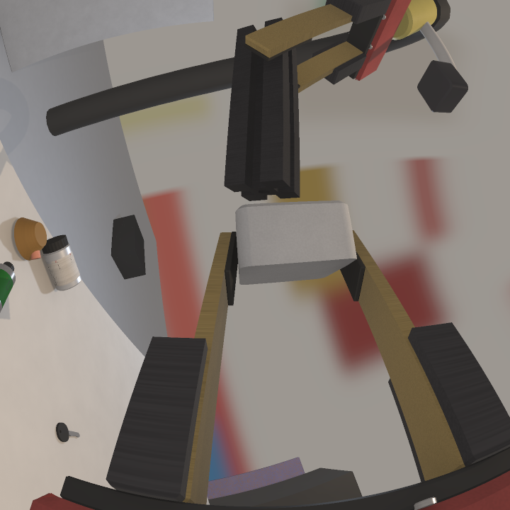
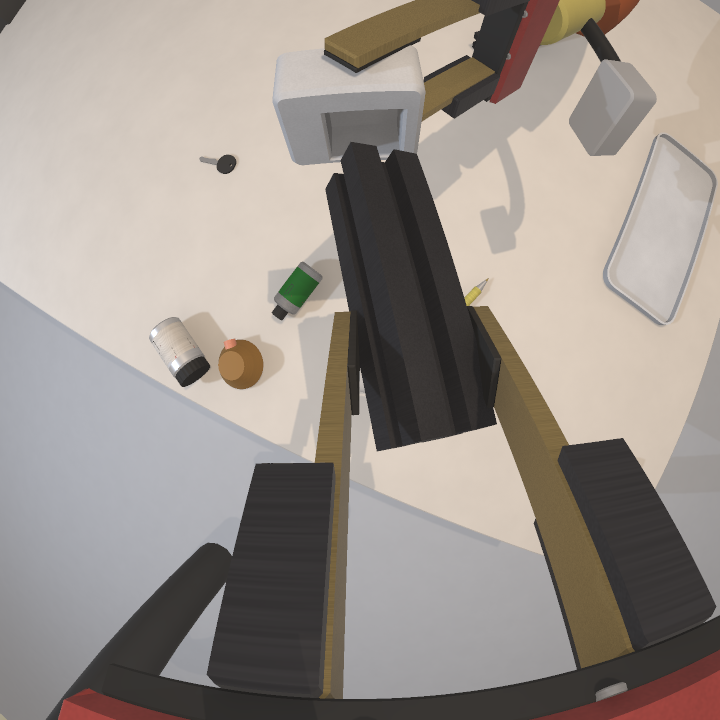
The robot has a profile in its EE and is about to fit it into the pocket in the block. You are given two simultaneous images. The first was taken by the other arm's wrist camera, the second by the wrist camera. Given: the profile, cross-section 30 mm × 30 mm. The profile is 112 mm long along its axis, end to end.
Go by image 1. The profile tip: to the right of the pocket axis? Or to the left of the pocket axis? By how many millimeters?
5.5 mm left
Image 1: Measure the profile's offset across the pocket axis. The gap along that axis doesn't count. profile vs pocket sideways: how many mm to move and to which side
5.5 mm, right
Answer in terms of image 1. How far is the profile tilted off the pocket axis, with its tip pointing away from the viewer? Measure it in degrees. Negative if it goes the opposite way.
7.8
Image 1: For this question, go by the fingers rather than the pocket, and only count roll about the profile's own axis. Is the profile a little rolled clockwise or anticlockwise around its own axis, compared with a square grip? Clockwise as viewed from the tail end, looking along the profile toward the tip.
Clockwise
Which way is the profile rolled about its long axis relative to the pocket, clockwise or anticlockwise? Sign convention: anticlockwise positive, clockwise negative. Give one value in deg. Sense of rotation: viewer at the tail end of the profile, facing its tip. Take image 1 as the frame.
-26.4
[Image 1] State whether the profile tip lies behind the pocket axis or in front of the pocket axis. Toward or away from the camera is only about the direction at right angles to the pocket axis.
In front
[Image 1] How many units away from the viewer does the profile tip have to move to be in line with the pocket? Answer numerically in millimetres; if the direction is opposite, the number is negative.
1.9
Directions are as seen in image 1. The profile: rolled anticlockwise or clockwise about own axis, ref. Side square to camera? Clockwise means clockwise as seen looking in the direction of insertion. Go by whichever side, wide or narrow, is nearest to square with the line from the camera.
Clockwise
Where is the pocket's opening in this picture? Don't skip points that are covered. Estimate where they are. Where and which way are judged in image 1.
(278, 219)
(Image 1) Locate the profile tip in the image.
(264, 191)
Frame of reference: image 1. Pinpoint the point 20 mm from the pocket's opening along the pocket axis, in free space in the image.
(273, 183)
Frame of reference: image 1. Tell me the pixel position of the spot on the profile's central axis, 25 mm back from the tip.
(265, 147)
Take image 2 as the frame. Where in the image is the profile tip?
(369, 171)
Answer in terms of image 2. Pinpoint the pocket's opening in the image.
(365, 136)
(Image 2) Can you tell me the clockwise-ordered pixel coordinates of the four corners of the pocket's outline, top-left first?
(324, 115), (403, 111), (400, 155), (332, 158)
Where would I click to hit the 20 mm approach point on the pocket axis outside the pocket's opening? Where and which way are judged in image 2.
(367, 173)
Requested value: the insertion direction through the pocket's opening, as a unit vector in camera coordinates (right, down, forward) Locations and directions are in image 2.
[-0.04, -0.99, 0.13]
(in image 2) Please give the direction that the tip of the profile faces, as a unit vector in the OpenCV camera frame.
[-0.19, -0.95, 0.24]
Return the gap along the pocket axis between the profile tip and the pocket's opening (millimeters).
15.2
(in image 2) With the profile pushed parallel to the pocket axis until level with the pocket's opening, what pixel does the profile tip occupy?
(368, 143)
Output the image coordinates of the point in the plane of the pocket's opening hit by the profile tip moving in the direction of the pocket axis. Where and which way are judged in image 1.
(266, 219)
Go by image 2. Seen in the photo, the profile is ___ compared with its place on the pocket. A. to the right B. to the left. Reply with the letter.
A
